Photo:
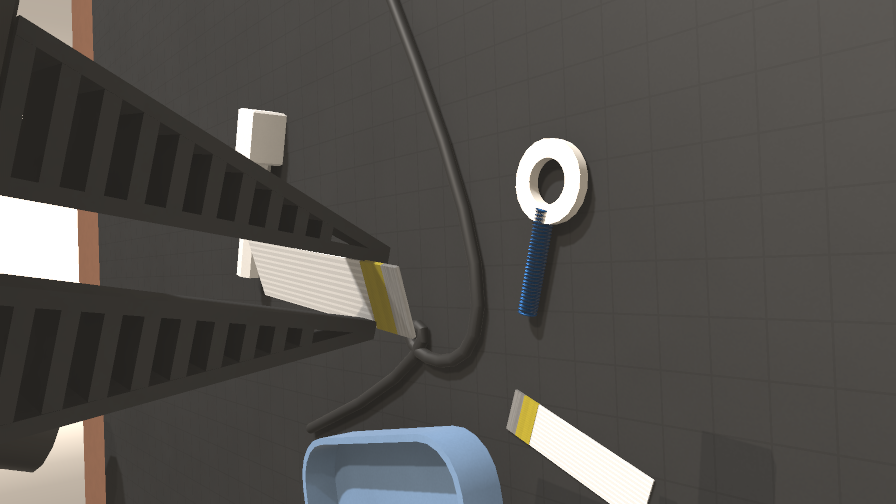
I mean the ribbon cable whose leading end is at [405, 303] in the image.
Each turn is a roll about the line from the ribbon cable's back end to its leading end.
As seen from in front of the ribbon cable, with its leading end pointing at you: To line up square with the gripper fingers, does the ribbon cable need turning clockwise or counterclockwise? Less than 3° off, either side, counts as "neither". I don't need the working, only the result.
Clockwise
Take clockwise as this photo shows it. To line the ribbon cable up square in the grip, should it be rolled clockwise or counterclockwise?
Clockwise
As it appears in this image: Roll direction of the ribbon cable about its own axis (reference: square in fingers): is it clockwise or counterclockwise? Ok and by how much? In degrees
Counterclockwise, 31°
